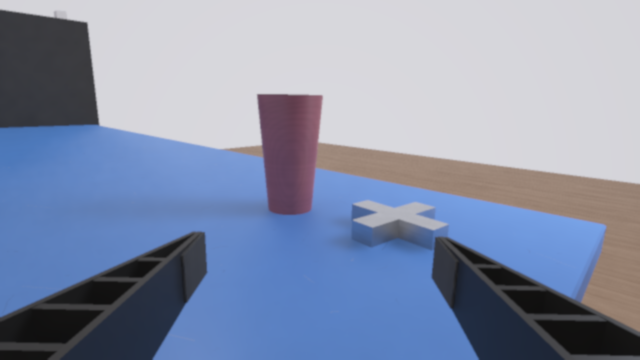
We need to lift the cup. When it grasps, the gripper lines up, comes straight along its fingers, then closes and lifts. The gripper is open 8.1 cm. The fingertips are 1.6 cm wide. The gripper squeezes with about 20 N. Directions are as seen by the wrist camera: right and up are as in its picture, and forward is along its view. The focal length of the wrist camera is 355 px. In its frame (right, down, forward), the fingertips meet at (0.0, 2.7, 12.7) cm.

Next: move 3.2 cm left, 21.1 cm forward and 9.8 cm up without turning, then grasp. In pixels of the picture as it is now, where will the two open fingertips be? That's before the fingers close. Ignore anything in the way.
(243, 104) and (329, 105)

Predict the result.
It's held firmly, and lifts cleanly.

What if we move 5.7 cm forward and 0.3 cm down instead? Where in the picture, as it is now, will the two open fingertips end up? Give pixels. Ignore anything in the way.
(241, 236) and (397, 239)

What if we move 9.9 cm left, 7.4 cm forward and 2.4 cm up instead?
(72, 183) and (215, 186)

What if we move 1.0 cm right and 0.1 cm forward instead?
(235, 251) and (459, 256)

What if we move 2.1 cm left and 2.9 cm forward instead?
(179, 239) and (363, 242)

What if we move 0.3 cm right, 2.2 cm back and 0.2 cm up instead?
(194, 259) and (467, 265)

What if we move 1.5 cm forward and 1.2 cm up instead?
(218, 214) and (421, 218)
